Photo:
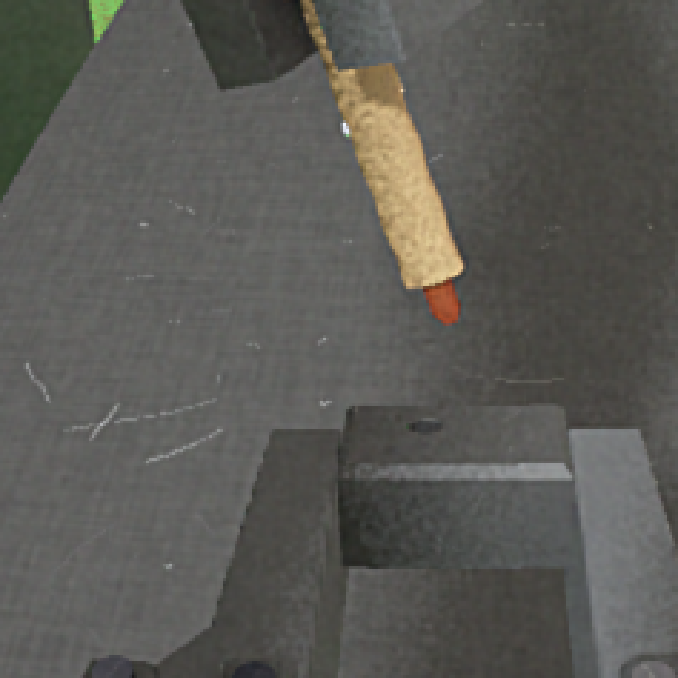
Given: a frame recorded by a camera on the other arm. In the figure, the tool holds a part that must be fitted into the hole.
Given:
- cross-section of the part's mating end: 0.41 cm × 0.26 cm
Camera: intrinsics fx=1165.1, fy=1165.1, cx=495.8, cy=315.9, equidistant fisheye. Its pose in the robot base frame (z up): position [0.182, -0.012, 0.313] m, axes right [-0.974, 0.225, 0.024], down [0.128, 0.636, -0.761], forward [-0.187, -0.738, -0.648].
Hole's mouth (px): (425, 426)
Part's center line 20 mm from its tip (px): (404, 193)
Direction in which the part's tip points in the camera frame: [0.28, 0.83, 0.47]
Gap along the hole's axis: 10.7 mm
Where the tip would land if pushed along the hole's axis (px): (451, 389)
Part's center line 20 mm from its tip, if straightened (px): (450, 184)

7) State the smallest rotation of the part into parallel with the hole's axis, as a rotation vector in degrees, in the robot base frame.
[-1, -17, -4]

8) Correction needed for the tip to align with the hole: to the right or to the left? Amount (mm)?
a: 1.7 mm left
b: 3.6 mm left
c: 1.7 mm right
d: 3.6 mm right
b

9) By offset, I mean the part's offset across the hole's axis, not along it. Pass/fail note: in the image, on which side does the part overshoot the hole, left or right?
Right

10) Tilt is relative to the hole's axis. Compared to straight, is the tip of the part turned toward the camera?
No

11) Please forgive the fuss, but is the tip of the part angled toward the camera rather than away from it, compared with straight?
No

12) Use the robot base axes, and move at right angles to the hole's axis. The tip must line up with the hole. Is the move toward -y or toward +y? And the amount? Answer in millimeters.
+y, 8.6 mm

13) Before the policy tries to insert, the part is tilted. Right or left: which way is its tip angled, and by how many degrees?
Right, 17 degrees

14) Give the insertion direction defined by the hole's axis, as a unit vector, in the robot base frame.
[0.04, 0.24, -0.97]

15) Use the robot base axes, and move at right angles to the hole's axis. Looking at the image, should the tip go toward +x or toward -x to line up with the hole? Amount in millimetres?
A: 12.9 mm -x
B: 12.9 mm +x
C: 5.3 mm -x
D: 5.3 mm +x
D

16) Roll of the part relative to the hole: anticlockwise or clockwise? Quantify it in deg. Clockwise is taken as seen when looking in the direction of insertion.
Unclear from this view: somewhere between 17° clockwise and 25° anticlockwise. A closer look or another angle would help.

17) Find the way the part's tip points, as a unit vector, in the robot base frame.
[-0.26, 0.25, -0.93]

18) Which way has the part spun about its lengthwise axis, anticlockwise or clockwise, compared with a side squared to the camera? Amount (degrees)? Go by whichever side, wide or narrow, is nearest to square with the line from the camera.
Unclear from this view: probably between 15° clockwise and 27° anticlockwise. A closer look or another angle would help.

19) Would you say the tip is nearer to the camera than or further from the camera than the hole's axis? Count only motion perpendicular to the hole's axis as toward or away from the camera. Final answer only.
Further

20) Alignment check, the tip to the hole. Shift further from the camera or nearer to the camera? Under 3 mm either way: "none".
Nearer
